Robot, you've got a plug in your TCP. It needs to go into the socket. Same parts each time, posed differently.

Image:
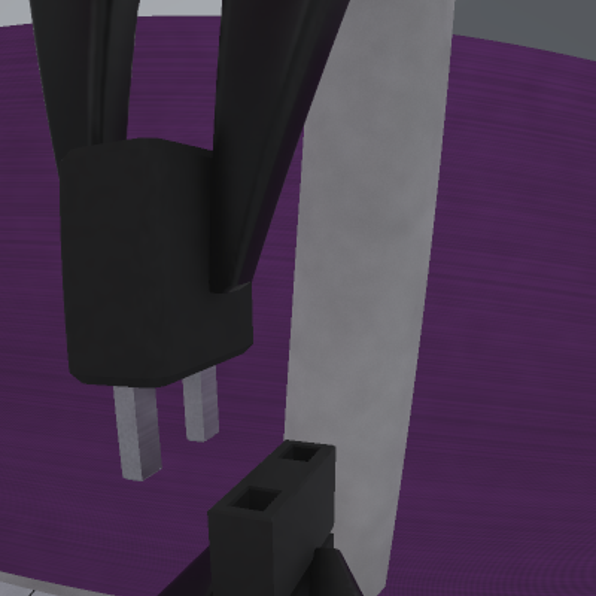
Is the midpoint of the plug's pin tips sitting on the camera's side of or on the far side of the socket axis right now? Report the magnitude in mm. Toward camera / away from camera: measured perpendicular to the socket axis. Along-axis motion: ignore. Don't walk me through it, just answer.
10 mm to the far side
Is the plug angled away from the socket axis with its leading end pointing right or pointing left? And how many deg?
2° right
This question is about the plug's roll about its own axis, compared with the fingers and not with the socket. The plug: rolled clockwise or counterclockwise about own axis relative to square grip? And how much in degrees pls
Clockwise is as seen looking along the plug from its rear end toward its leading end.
0°
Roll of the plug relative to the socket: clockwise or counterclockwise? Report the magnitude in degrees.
1° clockwise
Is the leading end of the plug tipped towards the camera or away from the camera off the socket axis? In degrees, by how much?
1° towards
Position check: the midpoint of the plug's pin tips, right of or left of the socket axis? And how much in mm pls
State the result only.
18 mm left
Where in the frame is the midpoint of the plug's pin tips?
(175, 454)
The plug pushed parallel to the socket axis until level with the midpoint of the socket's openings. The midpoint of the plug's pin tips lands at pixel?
(175, 456)

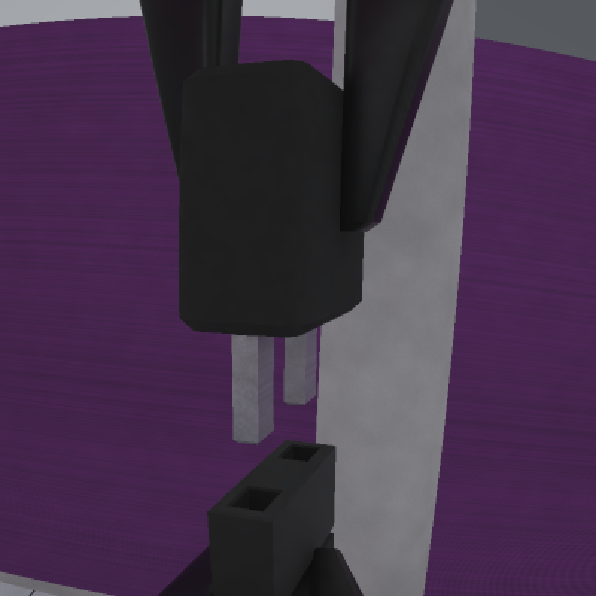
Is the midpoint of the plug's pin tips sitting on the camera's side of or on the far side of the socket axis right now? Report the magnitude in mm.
0 mm
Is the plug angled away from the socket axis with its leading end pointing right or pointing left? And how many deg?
0°
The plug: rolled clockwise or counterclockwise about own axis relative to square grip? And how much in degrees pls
0°
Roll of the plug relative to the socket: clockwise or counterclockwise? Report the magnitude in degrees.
0°
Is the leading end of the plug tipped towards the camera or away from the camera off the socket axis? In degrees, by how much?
0°
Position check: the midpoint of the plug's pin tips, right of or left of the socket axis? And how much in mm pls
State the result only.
0 mm
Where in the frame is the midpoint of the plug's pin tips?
(279, 417)
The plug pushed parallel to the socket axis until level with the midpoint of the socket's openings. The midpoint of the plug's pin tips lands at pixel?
(279, 473)
